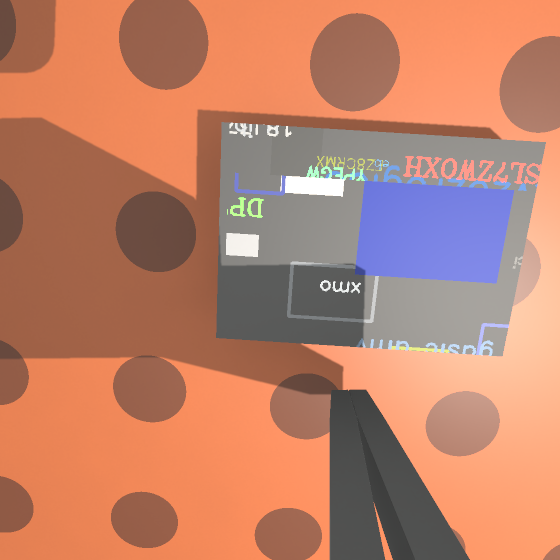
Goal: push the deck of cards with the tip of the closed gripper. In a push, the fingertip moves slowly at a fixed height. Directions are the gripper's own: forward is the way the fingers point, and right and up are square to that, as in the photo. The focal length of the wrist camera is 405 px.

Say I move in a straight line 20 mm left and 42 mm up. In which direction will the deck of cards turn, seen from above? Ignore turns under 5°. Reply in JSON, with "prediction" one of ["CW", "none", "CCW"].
{"prediction": "CW"}
